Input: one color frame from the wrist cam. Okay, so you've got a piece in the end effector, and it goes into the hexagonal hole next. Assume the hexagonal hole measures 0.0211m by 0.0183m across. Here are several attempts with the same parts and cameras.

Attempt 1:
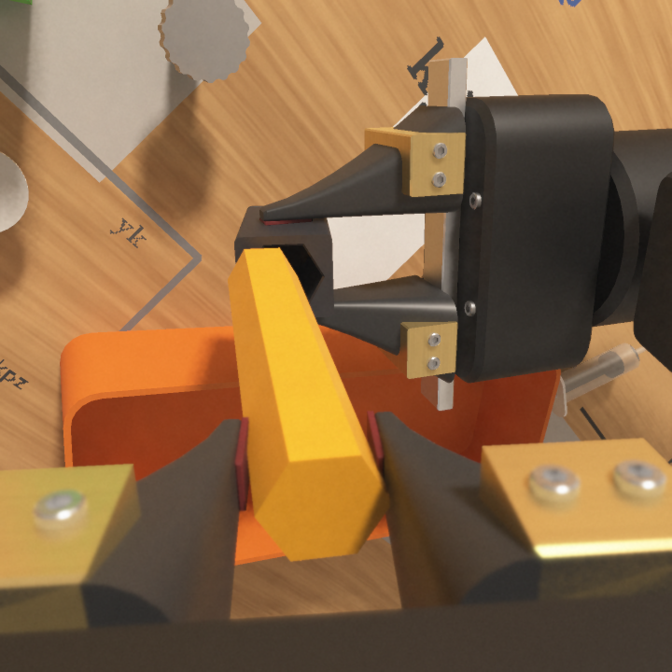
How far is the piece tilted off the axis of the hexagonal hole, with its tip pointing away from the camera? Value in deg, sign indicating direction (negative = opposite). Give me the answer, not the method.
-2
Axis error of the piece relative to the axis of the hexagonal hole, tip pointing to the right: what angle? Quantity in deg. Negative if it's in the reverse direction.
-8
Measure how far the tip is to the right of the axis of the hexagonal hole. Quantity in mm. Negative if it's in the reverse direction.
-6
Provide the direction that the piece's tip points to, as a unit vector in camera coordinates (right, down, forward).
[-0.18, -0.39, 0.90]

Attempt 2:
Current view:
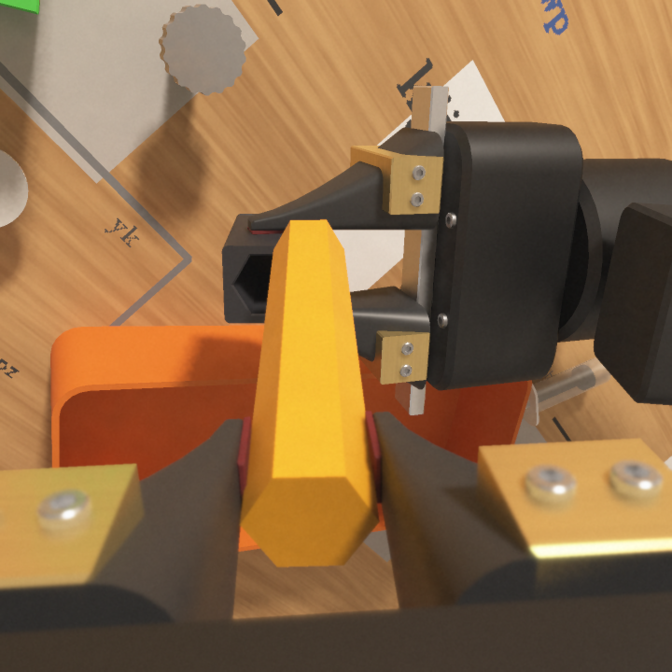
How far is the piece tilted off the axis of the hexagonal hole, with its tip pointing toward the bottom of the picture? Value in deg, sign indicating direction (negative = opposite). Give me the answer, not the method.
-8
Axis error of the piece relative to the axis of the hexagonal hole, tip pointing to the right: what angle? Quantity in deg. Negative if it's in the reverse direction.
1
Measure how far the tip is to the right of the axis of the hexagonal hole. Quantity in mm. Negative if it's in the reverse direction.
12
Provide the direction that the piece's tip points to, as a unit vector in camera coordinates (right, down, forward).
[-0.03, -0.48, 0.87]

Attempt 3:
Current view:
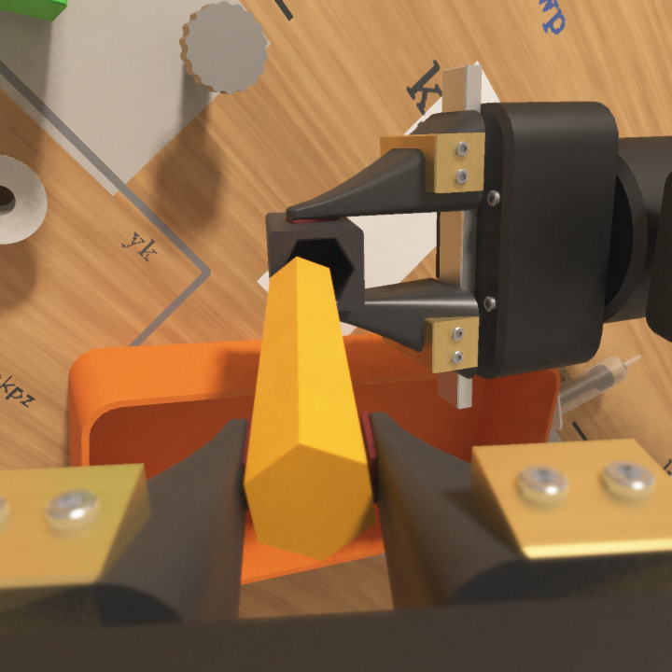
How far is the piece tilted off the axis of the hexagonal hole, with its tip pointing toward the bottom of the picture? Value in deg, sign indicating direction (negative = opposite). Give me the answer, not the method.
-4
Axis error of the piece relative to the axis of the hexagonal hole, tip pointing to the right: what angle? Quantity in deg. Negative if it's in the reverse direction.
3
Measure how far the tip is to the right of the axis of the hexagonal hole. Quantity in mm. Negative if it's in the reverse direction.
-5
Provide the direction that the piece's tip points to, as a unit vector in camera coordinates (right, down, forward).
[-0.06, -0.35, 0.93]

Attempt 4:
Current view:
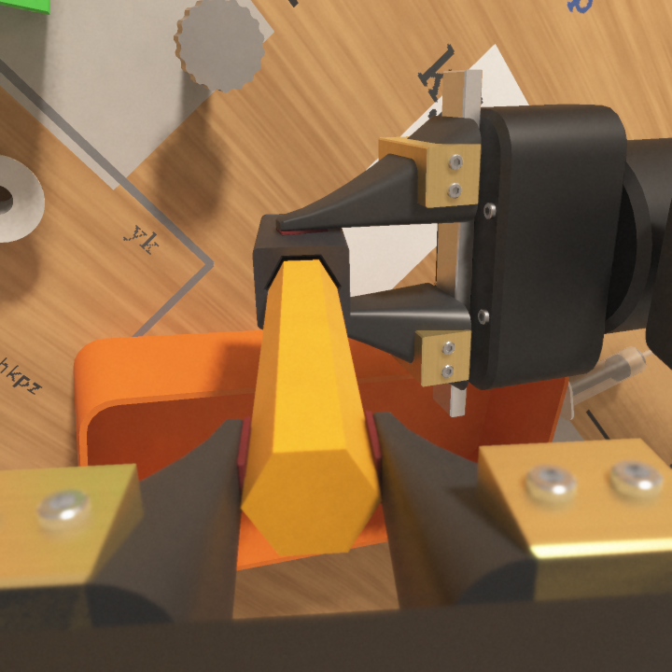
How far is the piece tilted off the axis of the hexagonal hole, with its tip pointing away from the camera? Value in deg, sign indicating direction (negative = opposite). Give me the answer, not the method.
0
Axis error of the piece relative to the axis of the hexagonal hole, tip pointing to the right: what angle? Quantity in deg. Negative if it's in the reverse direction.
0
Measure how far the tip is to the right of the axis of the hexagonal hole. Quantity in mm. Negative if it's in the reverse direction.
0
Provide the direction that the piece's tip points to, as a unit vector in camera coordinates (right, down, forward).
[-0.06, -0.35, 0.93]

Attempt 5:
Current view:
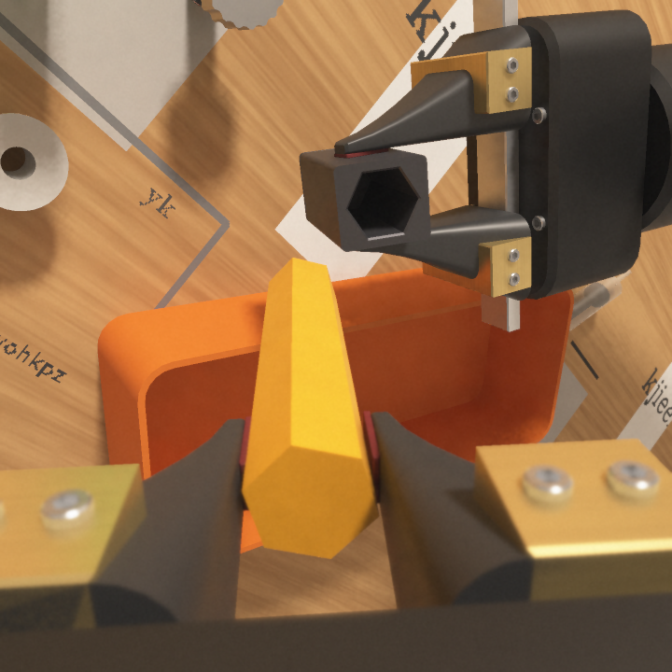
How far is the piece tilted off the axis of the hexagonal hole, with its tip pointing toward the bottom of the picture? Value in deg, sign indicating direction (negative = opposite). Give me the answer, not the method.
-1
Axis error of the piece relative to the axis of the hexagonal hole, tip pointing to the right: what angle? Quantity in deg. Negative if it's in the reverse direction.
10
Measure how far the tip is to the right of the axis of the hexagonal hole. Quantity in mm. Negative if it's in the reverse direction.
-24
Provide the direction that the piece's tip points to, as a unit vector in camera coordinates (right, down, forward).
[-0.06, -0.35, 0.93]

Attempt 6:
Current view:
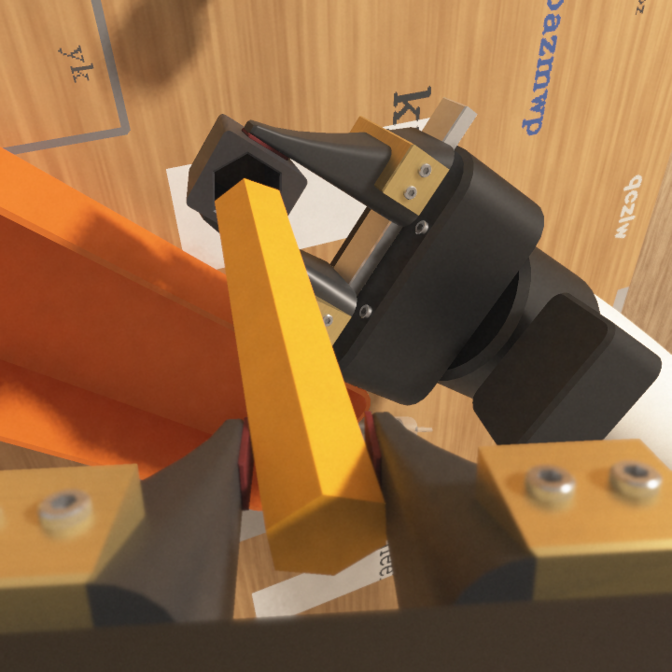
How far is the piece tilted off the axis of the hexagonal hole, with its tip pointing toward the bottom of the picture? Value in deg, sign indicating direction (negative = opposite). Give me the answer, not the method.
-14
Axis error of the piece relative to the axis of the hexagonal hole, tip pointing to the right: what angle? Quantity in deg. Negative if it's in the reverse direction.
-2
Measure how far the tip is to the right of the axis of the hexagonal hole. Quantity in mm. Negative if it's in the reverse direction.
0
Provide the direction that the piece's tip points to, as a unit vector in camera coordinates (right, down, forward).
[-0.21, -0.59, 0.78]

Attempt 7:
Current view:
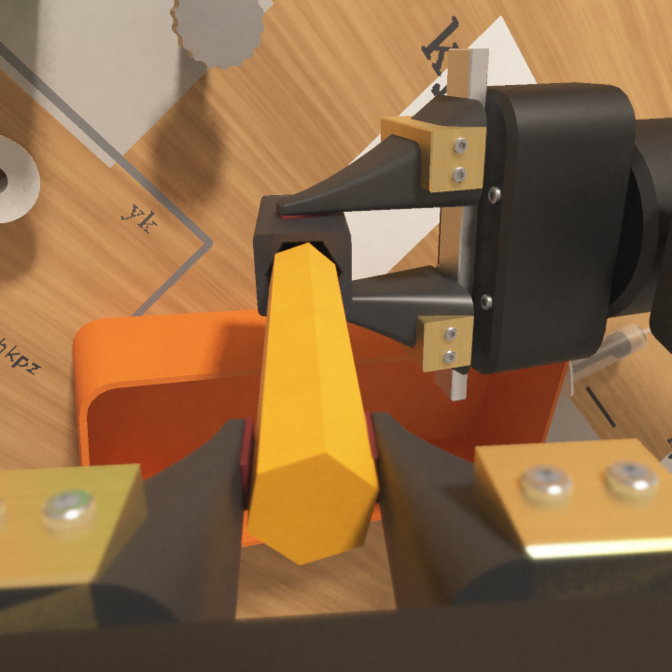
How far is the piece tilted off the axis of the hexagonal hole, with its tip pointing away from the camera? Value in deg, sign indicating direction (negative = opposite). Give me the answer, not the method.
0
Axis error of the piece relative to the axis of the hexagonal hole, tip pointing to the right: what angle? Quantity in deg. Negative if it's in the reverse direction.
0
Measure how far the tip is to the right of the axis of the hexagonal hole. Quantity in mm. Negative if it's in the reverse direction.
0
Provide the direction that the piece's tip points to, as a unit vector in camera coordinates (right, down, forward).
[-0.06, -0.40, 0.92]

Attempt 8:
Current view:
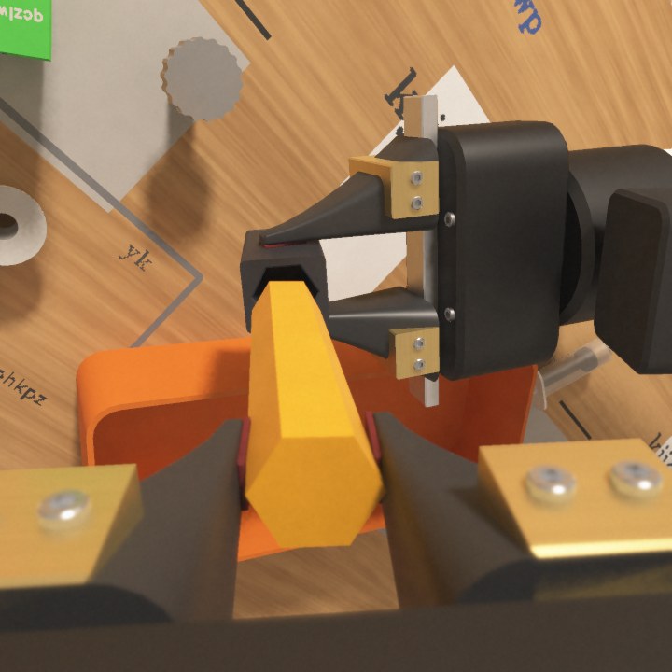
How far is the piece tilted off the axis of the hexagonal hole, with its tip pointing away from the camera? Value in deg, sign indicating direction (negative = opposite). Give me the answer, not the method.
3
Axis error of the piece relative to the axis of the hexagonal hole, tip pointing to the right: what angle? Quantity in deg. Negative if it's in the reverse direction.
-1
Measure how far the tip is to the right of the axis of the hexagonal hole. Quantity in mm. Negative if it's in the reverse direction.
0
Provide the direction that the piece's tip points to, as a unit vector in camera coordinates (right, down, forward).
[-0.11, -0.28, 0.95]
